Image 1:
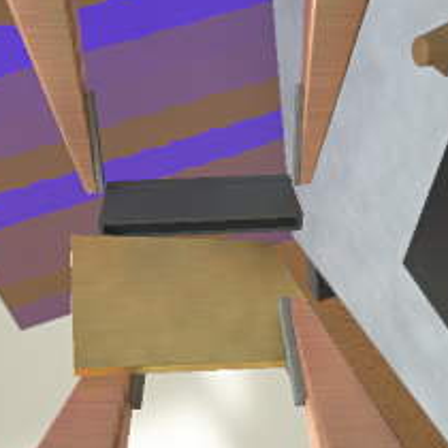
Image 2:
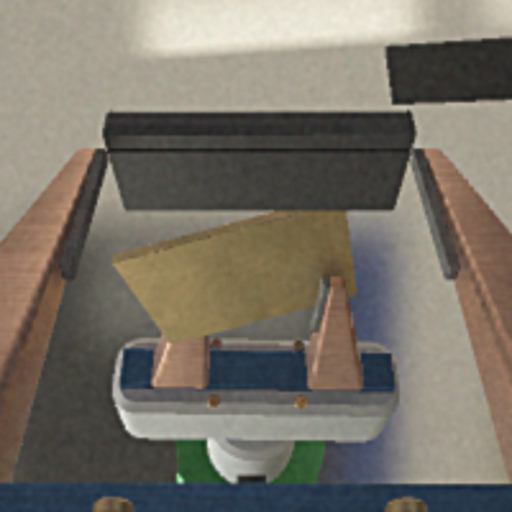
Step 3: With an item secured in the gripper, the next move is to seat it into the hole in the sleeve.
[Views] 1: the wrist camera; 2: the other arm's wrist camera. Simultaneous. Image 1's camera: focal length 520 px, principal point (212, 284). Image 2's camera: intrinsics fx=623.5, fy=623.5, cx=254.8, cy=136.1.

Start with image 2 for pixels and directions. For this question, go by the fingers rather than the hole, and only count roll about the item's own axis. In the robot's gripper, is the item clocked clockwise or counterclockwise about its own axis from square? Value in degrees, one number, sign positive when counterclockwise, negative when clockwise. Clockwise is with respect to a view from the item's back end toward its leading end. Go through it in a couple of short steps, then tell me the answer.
Across its leading end, its midline runs from (112, 258) to (343, 196)
Square in the fingers, that would run from (113, 239) to (347, 216)
So it's rolled about 11° clockwise
Answer: -11
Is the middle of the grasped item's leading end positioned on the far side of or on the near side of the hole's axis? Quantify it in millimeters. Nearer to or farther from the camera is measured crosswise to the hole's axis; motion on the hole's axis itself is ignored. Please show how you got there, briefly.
Image 2: leading end at (227, 227), hole at (259, 199)
Image 1: leading end at (175, 241), hole at (201, 226)
Let g be the gap along the axis, d the offset away from image 2's camera, and s the offset to the right in image 2
s ≈ -8.5 mm
In image 2 it looks 7.6 mm out along the axis: 0.57 g - 0.82 d - 0.04 s = 7.6
In image 1 it looks 4.4 mm out along the axis: 0.52 g + 0.85 d + 0.06 s = 4.4
Solving: g = 11.2 mm, d = -1.1 mm
Answer: near side, 1.1 mm
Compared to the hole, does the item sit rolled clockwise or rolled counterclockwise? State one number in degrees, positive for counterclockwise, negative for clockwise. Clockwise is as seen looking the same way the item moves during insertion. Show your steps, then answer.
Across its leading end, its midline runs from (112, 258) to (343, 196)
Matched to the hole, that would run from (113, 239) to (348, 216)
So it's rolled about 11° clockwise
Answer: -11
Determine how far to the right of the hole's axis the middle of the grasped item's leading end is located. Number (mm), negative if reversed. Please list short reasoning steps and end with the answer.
Leading end at (227, 227), hole at (259, 199)
Gap along the axis ≈ 11.2 mm
Pushed straight in, it lands at (225, 204)
Its miss has a component of 33.4 px left
Scale that way ≈ 3.92 px/mm
Offset = 33.4 / 3.92 = 8.5 mm
Answer: -8.5
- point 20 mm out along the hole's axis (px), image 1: (203, 260)
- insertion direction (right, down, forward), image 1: [-0.05, -0.61, 0.79]
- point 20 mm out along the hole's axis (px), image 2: (259, 240)
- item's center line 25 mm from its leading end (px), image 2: (245, 272)
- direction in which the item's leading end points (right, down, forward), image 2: [-0.18, -0.64, -0.74]
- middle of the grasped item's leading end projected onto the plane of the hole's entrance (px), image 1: (175, 223)
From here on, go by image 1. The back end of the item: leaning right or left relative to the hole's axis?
right
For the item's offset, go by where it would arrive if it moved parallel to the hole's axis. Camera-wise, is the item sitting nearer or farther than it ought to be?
nearer
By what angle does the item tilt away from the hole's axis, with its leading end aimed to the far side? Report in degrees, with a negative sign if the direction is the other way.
0
